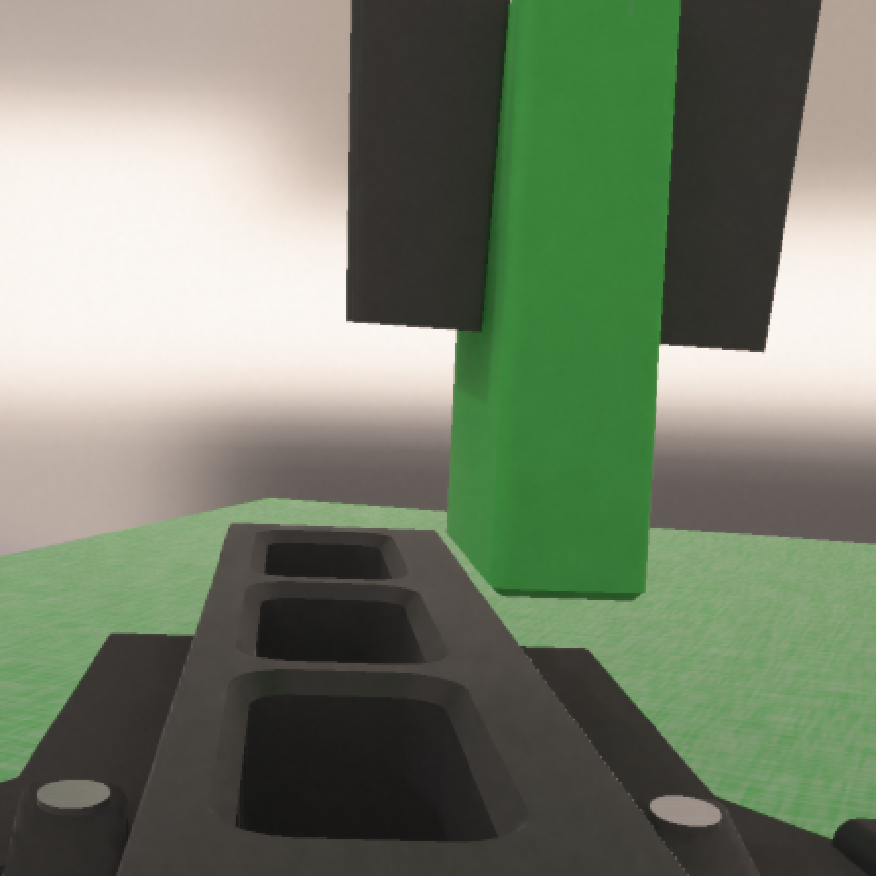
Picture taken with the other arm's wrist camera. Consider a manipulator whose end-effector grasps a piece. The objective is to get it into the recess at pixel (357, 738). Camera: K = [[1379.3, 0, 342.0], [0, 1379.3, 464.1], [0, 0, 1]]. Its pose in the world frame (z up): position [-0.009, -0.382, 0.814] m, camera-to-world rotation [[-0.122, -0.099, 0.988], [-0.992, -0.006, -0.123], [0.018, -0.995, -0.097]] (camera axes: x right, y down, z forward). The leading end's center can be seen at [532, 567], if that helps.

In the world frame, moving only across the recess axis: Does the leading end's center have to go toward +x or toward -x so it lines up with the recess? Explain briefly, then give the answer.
Move to the right ≈ -11.8 mm, along [-0.21, -0.98, -0.02]
Move further from the camera ≈ -17.3 mm, along [0.98, -0.21, -0.01]
x: -11.8 × -0.21 + -17.3 × 0.98 = -14.5 mm
Answer: -x

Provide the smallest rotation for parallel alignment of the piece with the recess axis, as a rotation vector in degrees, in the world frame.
[0, -1, 0]

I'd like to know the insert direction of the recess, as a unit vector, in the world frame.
[0.00, 0.02, -1.00]

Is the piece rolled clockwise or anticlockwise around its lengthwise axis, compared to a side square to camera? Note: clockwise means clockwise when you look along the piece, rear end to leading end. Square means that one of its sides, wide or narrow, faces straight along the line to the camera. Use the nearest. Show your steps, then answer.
Across its leading end, its midline runs from [473, 565] to [592, 569]
Square to the camera, that would run from [473, 563] to [593, 570]
So it's rolled about 10° anticlockwise
Answer: Anticlockwise

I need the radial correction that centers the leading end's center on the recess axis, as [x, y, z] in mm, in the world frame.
[-14.4, 15.2, 0.4]

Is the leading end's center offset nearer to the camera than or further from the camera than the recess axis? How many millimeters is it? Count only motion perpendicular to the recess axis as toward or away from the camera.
17.3 mm further

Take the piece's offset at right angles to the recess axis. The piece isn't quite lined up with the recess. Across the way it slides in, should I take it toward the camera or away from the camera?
toward

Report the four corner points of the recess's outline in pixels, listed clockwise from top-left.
[251, 673], [442, 679], [509, 832], [233, 824]

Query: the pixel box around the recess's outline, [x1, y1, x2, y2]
[233, 673, 509, 832]

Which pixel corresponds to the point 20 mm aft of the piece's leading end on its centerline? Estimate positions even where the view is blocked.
[546, 306]

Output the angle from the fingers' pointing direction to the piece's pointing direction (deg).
2

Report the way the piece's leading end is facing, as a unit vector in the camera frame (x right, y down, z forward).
[-0.04, 1.00, 0.08]

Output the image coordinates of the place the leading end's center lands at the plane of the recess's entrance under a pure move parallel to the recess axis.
[526, 685]
